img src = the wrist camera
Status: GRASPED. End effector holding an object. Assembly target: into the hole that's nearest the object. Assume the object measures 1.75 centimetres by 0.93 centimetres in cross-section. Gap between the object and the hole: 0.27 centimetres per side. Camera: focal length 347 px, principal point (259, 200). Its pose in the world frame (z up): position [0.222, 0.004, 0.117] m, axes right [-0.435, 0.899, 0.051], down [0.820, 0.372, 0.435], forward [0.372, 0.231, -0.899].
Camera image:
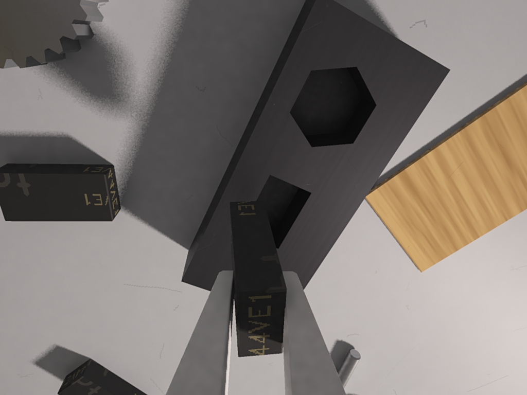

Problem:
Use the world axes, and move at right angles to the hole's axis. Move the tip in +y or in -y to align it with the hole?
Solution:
+y
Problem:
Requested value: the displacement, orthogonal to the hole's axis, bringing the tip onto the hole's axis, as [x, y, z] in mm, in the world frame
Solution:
[-2.3, 8.9, 0.0]
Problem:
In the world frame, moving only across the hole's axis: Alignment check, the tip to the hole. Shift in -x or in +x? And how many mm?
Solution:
-x, 2 mm
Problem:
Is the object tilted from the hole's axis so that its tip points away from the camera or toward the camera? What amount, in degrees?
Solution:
toward, 2°
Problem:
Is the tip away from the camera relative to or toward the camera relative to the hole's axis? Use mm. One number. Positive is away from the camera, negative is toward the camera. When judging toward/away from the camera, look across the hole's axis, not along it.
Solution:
-3
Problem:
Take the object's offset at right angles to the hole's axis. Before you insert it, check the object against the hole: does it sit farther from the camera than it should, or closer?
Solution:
Closer
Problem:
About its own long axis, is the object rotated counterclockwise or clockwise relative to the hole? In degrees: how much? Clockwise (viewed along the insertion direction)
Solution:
counterclockwise, 25°
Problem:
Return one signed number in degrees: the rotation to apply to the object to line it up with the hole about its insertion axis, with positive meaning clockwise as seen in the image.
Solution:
25
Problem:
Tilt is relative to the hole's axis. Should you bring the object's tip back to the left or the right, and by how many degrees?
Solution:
The right, 3°
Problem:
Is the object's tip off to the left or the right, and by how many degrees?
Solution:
The left, 3°
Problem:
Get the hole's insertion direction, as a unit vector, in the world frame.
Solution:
[0.00, 0.00, -1.00]
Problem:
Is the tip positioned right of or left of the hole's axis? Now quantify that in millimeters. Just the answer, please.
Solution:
left, 9 mm
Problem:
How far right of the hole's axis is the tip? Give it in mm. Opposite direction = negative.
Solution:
-9
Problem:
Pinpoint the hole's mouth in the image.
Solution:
(274, 213)
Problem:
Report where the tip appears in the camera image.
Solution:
(246, 227)
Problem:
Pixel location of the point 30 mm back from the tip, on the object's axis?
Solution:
(258, 303)
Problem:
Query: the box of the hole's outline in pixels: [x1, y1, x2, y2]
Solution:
[238, 174, 311, 248]
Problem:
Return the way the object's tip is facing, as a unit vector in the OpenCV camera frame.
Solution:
[-0.11, -0.46, 0.88]
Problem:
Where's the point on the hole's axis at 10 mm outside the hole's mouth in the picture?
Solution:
(277, 229)
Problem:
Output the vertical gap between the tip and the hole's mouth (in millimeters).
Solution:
11 mm
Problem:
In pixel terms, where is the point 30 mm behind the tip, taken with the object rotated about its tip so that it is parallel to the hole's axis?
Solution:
(249, 300)
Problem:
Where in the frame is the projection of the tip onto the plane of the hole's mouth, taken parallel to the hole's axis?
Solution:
(246, 209)
